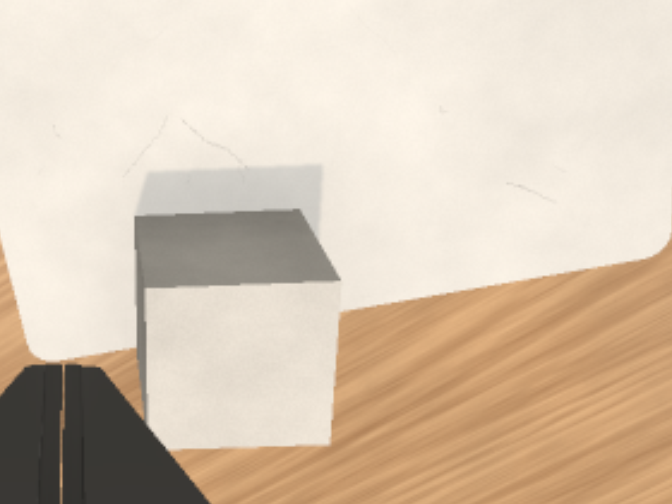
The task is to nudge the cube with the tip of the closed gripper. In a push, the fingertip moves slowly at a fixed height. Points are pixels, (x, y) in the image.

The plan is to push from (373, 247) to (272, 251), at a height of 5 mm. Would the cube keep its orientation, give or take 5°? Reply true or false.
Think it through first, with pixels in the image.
In the image, it goes mostly left.
The center of mass is at (227, 324). Projected to the push's height, it's at (217, 292).
The push's line passes above the center of mass.
Pushing left, above the center of mass, turns it counterclockwise.
Answer: false
